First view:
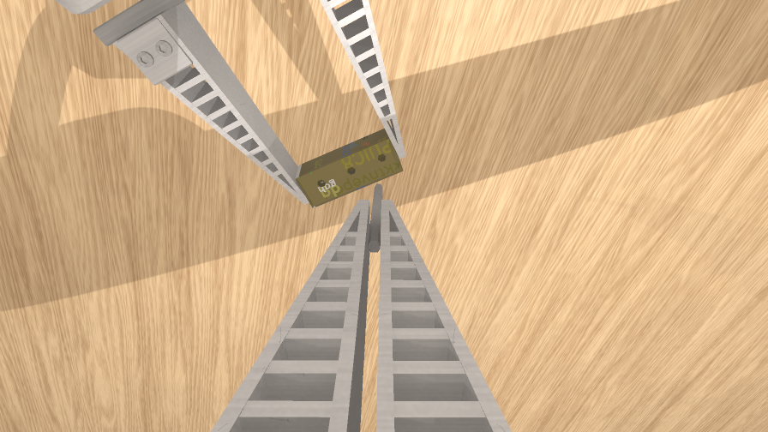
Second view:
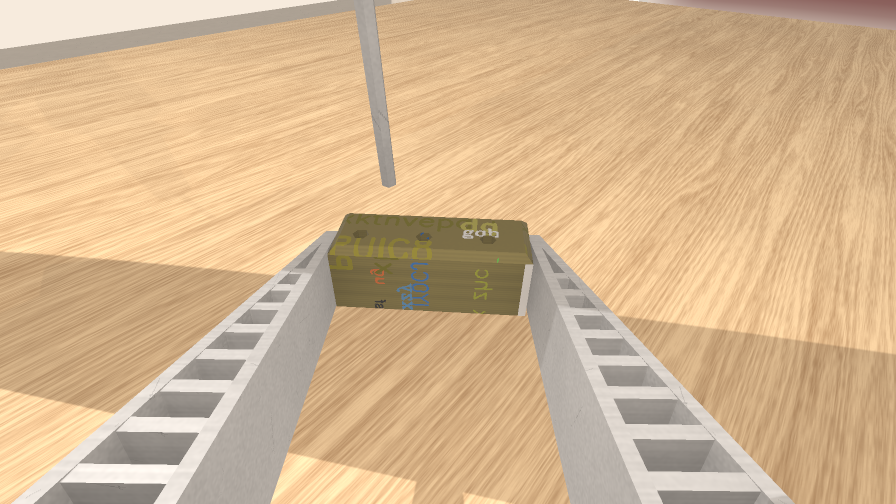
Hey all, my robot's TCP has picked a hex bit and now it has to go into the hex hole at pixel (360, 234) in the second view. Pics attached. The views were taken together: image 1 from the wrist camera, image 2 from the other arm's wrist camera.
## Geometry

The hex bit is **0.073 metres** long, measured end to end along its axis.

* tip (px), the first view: (378, 187)
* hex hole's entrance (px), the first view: (381, 157)
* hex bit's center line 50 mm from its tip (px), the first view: (376, 221)
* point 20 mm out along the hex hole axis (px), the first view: (386, 175)
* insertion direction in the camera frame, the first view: [-0.09, -0.50, 0.86]
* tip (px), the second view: (389, 183)
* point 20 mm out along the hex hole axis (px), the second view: (351, 158)
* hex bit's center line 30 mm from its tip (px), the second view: (373, 67)
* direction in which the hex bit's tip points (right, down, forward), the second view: [0.00, 0.63, 0.77]
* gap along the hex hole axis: 9.5 mm
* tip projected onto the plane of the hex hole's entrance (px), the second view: (391, 215)
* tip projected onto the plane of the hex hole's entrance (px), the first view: (377, 178)
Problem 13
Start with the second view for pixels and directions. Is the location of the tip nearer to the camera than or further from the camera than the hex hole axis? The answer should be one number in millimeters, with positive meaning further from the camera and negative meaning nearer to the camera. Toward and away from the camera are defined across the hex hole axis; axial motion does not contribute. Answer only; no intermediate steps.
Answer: +7.0
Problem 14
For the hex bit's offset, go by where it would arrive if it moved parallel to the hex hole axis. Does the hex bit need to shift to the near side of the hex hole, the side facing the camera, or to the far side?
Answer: near
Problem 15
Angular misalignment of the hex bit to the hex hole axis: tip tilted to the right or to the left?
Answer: right
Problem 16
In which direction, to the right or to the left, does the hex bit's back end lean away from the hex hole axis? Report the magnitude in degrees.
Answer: left, 3°
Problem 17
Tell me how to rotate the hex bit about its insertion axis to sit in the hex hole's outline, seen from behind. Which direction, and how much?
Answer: Counterclockwise, 23 degrees
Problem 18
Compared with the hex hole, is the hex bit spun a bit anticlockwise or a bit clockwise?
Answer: clockwise
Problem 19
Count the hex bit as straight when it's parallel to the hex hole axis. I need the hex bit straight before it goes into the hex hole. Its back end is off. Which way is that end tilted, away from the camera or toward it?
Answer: Toward the camera.
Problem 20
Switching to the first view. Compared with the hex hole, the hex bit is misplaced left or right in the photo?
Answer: Left
